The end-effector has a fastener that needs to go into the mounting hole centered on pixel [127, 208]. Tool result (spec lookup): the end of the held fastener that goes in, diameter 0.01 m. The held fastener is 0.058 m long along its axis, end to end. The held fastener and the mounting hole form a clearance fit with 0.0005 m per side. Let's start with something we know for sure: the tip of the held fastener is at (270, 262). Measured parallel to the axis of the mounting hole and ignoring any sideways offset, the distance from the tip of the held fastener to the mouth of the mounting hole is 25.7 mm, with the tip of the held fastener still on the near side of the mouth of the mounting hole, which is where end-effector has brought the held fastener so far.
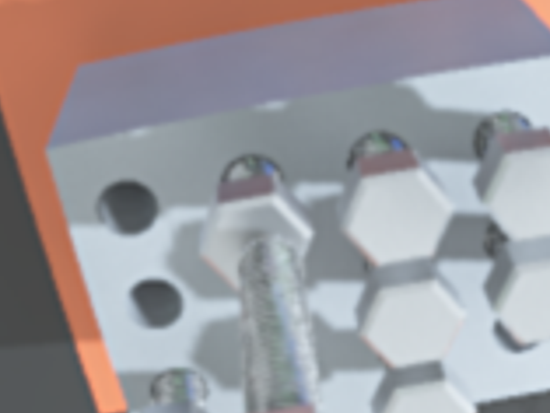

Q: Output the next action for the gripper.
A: Move the fastener 23.8 mm left and 4.1 mm away from the camera. Then slide it straight in.

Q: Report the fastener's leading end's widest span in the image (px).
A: 62 px

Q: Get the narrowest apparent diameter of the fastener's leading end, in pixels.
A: 54 px

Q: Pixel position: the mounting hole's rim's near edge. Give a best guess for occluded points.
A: (128, 180)

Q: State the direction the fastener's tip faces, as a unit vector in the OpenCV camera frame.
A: [-0.09, -0.56, 0.82]

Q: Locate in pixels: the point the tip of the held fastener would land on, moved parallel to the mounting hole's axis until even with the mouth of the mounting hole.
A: (264, 193)

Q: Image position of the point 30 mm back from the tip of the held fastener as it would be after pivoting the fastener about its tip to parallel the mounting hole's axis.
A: (279, 371)
